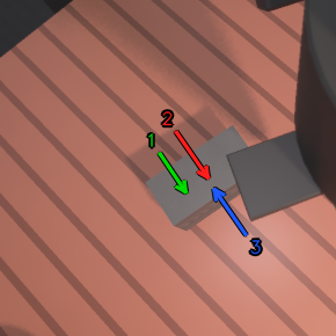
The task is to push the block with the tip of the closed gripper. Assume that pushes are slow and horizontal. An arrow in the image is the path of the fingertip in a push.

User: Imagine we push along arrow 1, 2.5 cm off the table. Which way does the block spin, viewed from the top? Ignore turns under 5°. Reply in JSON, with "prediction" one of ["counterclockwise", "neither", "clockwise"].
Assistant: {"prediction": "counterclockwise"}
